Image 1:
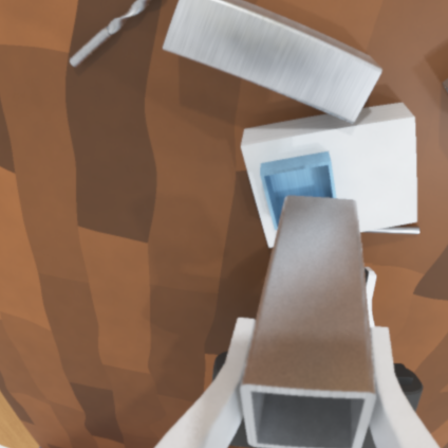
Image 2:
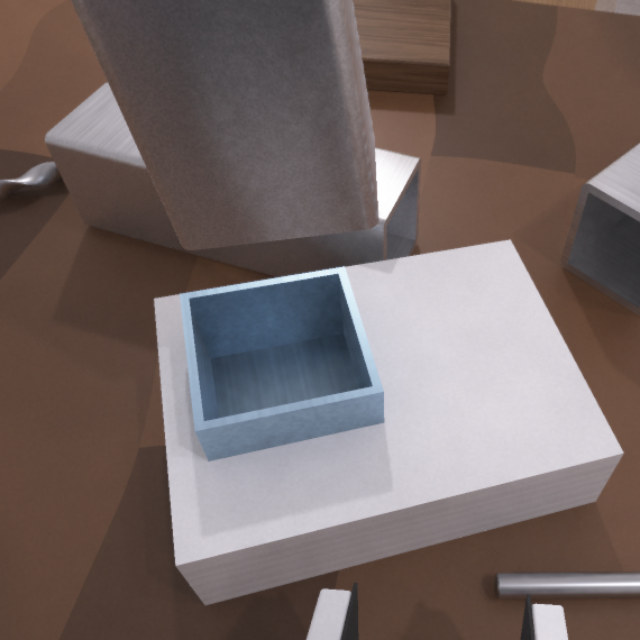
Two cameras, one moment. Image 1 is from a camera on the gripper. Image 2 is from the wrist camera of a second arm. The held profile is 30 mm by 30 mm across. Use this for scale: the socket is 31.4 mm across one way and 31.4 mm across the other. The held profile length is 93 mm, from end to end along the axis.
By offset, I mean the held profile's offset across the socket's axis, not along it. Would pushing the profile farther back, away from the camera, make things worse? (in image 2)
Yes
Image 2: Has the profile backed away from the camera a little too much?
Yes
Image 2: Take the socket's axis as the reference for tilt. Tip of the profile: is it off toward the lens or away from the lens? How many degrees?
Toward the lens, 7.4°
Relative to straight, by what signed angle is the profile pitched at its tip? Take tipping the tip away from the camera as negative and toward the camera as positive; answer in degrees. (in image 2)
+7.4°
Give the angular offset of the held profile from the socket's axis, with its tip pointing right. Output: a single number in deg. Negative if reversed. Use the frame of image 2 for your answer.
6.0
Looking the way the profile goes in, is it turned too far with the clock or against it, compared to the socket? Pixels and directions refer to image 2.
With it
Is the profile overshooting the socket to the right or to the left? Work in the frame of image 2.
right
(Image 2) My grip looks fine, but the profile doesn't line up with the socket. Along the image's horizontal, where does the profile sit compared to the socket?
To the right of it.
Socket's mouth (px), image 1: [301, 197]
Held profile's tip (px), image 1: [319, 228]
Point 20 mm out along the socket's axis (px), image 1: [303, 220]
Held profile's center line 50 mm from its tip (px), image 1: [313, 308]
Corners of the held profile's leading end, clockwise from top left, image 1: [284, 194], [357, 199], [350, 259], [283, 255]
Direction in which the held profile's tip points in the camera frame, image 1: [0.05, -0.46, 0.89]
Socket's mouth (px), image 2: [277, 340]
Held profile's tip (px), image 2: [285, 185]
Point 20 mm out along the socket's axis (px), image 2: [261, 266]
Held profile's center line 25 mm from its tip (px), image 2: [238, 19]
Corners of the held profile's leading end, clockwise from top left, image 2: [207, 150], [374, 130], [379, 228], [179, 252]
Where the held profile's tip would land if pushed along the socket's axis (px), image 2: [306, 320]
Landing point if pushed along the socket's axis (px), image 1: [313, 188]
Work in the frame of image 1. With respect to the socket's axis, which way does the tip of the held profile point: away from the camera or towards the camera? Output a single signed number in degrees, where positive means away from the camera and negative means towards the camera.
7.2
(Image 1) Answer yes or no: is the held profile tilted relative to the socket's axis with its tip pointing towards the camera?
No
